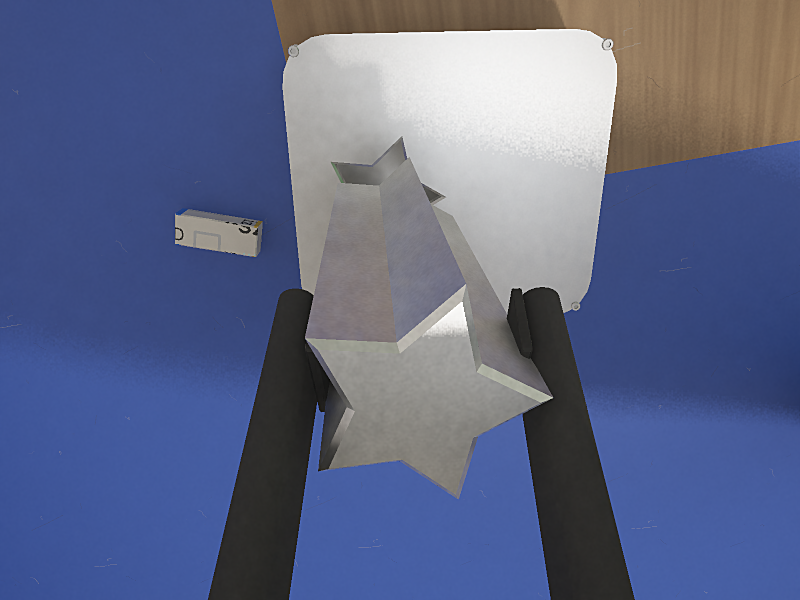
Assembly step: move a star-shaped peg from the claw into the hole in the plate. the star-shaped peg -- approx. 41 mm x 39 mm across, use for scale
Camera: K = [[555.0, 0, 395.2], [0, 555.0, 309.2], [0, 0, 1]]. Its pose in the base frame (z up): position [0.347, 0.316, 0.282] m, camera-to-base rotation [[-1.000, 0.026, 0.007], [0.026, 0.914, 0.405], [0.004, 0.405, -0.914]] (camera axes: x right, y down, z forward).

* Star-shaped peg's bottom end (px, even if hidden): (390, 217)
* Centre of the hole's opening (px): (383, 198)
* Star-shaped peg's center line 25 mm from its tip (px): (394, 238)
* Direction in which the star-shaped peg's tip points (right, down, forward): [-0.05, -0.41, 0.91]
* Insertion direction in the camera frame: [0.00, -0.41, 0.91]
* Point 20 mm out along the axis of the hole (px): (382, 210)

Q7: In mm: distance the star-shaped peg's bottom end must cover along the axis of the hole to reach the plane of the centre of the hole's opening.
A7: Unclear when looking along the axis: probably 34 to 59 mm. A look from the side would help.
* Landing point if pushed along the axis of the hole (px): (391, 192)

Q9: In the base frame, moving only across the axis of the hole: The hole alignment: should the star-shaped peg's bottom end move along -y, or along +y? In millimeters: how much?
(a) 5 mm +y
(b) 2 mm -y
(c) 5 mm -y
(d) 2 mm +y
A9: d

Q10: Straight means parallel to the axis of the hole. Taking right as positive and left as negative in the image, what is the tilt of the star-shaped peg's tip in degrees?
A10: -3°

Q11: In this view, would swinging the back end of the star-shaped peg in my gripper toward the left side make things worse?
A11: No

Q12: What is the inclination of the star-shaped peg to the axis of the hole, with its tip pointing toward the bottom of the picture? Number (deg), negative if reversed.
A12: -1

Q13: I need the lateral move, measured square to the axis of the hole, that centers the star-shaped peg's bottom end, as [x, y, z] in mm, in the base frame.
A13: [3.1, 2.4, 0.0]

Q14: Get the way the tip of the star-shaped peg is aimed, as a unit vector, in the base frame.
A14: [0.05, -0.01, -1.00]

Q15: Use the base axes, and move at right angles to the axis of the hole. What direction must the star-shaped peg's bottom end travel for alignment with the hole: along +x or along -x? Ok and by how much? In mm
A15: 3 mm +x

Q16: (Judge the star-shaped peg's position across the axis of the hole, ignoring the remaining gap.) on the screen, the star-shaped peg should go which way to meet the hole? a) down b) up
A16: a

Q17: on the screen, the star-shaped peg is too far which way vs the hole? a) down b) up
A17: b
